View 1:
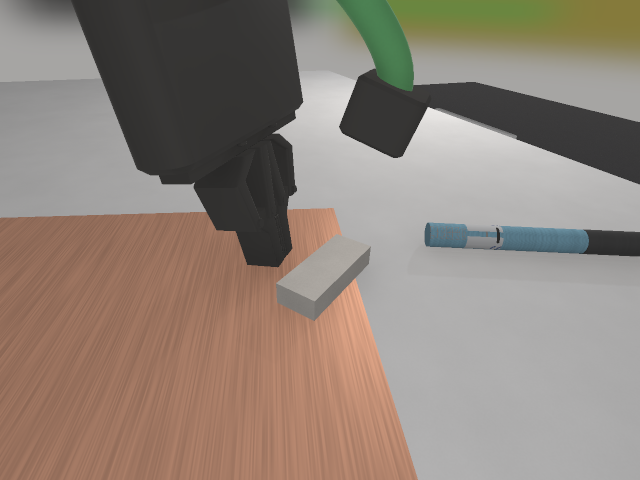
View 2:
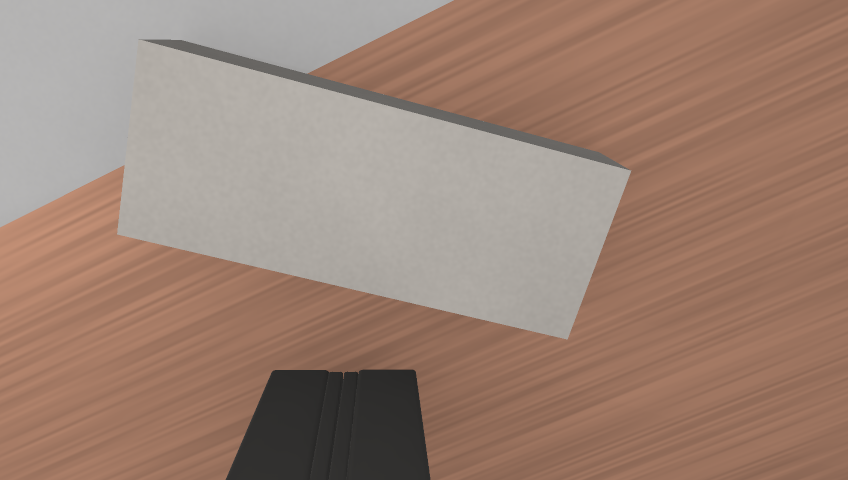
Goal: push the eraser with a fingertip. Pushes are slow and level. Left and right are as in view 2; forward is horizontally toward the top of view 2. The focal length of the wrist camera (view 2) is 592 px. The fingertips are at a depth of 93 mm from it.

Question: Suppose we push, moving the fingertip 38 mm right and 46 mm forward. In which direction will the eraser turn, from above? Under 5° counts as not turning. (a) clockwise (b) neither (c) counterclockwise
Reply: c
